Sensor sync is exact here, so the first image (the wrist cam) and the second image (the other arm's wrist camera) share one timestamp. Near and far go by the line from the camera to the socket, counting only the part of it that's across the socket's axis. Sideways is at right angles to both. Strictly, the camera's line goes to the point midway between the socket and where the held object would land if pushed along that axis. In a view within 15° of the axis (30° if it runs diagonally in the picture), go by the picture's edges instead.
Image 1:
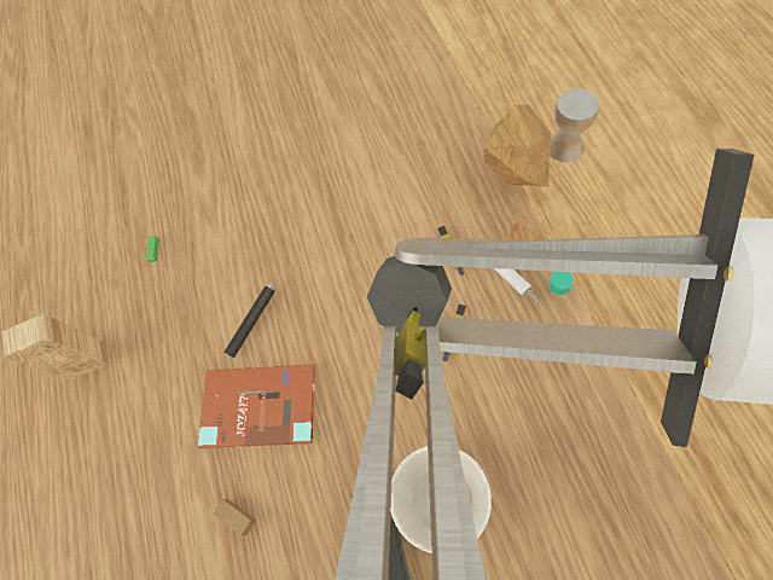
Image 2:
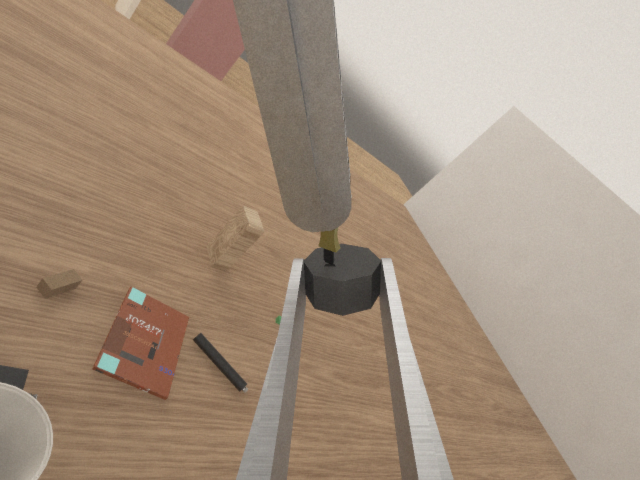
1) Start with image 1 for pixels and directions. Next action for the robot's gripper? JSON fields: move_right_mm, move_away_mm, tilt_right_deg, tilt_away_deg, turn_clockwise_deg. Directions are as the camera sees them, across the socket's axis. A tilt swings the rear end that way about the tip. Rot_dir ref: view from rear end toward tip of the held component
{"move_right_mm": 1.2, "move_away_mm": -0.6, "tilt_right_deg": -9, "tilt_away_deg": 4, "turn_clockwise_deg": -30}
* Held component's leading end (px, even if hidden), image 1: (411, 312)
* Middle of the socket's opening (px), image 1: (415, 312)
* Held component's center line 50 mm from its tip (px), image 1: (409, 377)
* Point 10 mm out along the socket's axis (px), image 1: (410, 322)
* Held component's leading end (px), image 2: (329, 263)
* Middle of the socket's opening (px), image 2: (329, 265)
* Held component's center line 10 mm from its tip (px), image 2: (329, 243)
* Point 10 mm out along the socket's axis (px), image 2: (329, 243)
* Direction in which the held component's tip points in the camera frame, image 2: [0.04, 0.81, 0.59]
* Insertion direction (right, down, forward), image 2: [0.03, 0.90, 0.44]
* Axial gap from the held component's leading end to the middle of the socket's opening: 0.3 mm
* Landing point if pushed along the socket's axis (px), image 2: (329, 263)
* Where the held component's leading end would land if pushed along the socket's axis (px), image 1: (411, 312)
